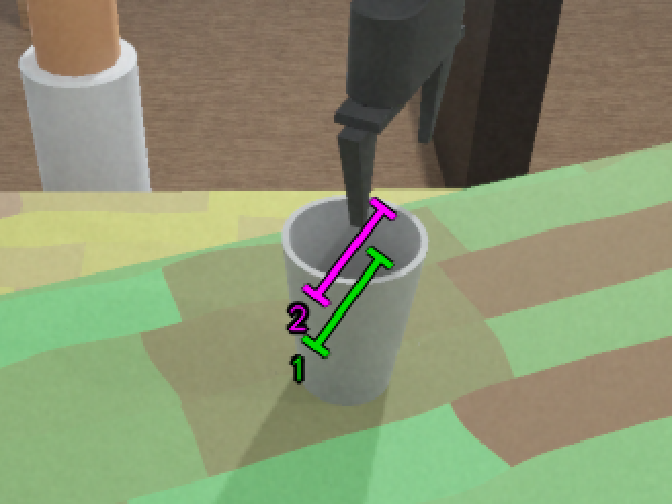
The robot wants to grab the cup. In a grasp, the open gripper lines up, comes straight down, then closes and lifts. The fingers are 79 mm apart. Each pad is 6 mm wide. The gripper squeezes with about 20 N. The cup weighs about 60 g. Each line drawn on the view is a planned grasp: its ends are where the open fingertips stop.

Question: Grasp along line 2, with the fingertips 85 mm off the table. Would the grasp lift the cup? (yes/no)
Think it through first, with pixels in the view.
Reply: Open fingertips: (316, 295) and (383, 208)
Way in: clear.
The fingers overlap it by 8 mm from their tips.
Width at the pads: 71 mm
Once gripped, the pads press on it head-on.
Weight: about 60 g
Center of mass: (349, 311), 1 mm horizontally from the middle of where it's gripped
The pads can hold that.
Answer: yes
